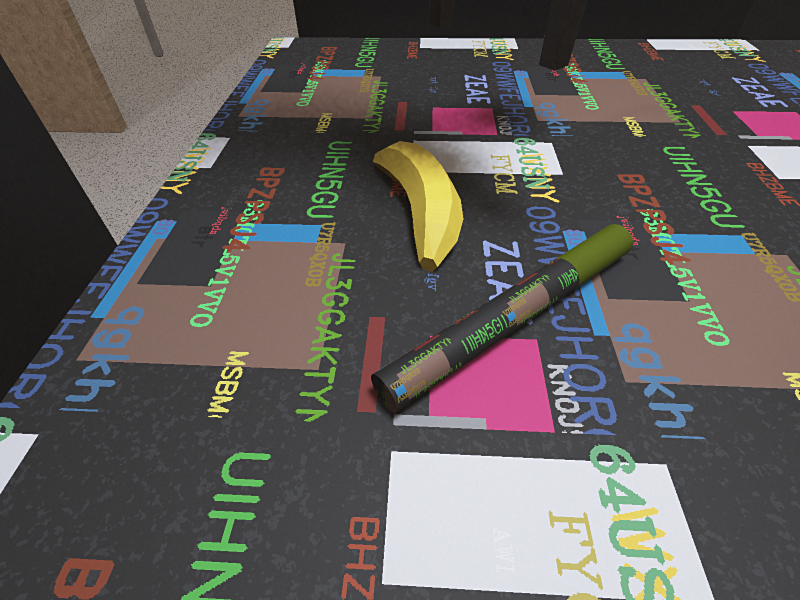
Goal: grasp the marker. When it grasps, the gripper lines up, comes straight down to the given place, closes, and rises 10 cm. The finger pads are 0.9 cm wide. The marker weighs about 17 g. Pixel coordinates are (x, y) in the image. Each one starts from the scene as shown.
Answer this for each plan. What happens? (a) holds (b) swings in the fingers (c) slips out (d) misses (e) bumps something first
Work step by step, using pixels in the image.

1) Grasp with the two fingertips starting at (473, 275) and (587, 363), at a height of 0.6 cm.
Way in: clear.
The fingers overlap it by 1.0 cm from their tips.
Width at the pads: 1.5 cm
Once gripped, the pads press on it head-on.
Weight: about 17 g
Center of mass: (518, 304), 0.0 cm horizontally from the middle of where it's gripped
The pads can hold that.
Answer: a

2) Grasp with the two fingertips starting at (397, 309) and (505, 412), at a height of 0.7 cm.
Way in: clear.
The fingers overlap it by 0.9 cm from their tips.
Width at the pads: 1.5 cm
Once gripped, the pads press on it head-on.
Weight: about 17 g
Center of mass: (518, 304), 4.1 cm horizontally from the middle of where it's gripped
The pads can hold that.
Answer: a

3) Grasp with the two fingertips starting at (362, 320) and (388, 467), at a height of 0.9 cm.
Way in: clear.
The fingers overlap it by 0.7 cm from their tips.
They meet a corner or a slope.
That's too steep for friction to hold.
Answer: c

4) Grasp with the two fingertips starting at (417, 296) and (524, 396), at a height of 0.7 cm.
Way in: clear.
The fingers overlap it by 0.9 cm from their tips.
Width at the pads: 1.5 cm
Once gripped, the pads press on it head-on.
Weight: about 17 g
Center of mass: (518, 304), 3.0 cm horizontally from the middle of where it's gripped
The pads can hold that.
Answer: a

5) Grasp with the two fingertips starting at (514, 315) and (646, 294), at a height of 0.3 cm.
Way in: a finger hits the marker at (502, 304).
Answer: e

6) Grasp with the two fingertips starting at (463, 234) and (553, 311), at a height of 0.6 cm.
Way in: a finger hits the banana at (451, 201).
Answer: e

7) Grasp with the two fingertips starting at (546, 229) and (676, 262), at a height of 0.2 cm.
Way in: clear.
The fingers overlap it by 1.4 cm from their tips.
They meet a corner or a slope.
That's too steep for friction to hold.
Answer: c

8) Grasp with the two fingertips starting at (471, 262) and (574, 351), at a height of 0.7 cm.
Way in: clear.
The fingers overlap it by 0.9 cm from their tips.
Width at the pads: 1.5 cm
Once gripped, the pads press on it head-on.
Weight: about 17 g
Center of mass: (518, 304), 0.1 cm horizontally from the middle of where it's gripped
The pads can hold that.
Answer: a
